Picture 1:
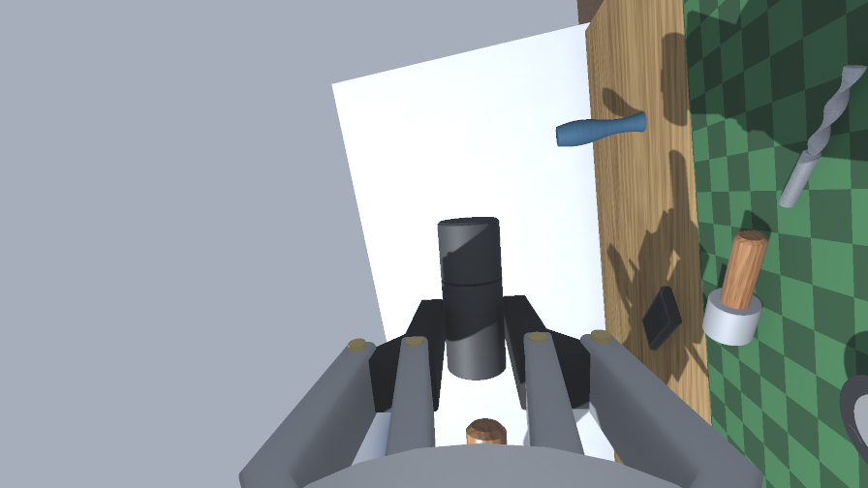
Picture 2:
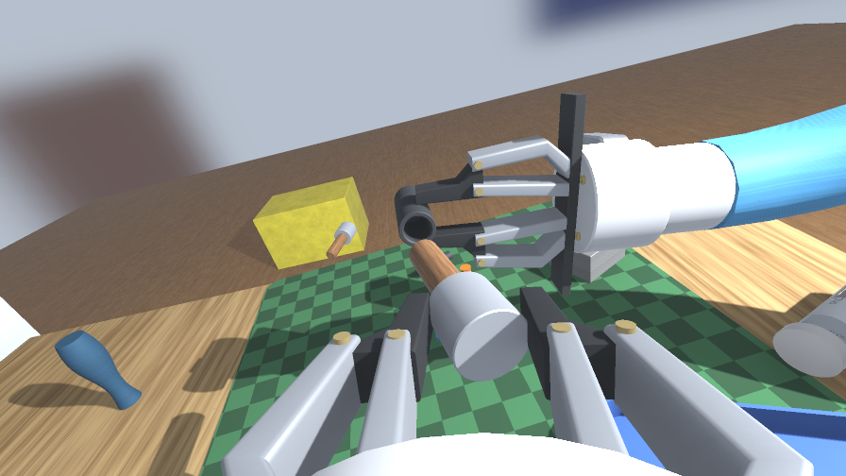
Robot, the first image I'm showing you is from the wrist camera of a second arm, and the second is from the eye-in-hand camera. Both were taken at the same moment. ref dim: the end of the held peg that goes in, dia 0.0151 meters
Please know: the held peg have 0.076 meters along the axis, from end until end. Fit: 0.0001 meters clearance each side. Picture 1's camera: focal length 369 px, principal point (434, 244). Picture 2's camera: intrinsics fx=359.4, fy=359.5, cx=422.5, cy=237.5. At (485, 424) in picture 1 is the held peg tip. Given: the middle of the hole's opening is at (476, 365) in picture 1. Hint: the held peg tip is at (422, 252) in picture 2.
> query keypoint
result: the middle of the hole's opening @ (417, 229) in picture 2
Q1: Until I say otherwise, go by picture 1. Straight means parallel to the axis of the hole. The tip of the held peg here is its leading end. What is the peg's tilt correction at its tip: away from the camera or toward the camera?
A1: The tip needs 10.2° toward the camera.
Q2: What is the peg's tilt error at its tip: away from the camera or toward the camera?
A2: The tip is off by 10.2° away from the camera.
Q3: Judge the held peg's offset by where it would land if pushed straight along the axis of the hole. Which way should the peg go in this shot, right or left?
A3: It should go left.
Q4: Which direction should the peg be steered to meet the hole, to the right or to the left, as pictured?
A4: It should be steered to the left.
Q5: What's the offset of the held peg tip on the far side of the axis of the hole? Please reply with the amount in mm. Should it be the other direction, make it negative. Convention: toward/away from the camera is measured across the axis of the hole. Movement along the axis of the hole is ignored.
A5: 0.2
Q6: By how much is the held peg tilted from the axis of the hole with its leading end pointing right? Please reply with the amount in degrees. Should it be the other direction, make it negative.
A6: 1.1
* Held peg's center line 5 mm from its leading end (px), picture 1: (486, 438)
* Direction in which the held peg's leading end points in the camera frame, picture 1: [-0.04, -1.00, 0.03]
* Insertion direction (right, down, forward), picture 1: [-0.07, -0.99, -0.15]
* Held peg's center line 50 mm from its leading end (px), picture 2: (461, 304)
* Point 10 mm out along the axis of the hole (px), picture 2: (419, 237)
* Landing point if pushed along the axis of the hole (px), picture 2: (417, 233)
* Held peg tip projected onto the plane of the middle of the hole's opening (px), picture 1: (482, 365)
